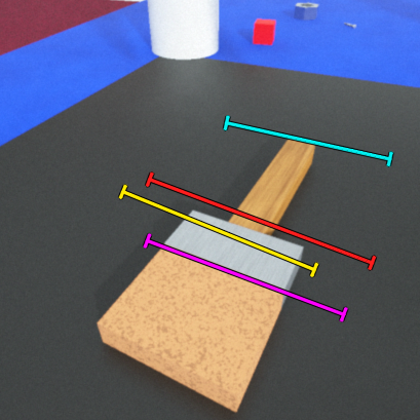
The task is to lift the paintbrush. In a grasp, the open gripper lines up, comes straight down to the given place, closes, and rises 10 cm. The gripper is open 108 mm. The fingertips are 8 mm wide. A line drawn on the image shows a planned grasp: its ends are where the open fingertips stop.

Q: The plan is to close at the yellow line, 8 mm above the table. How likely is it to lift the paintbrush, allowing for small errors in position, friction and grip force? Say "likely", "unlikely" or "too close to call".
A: likely
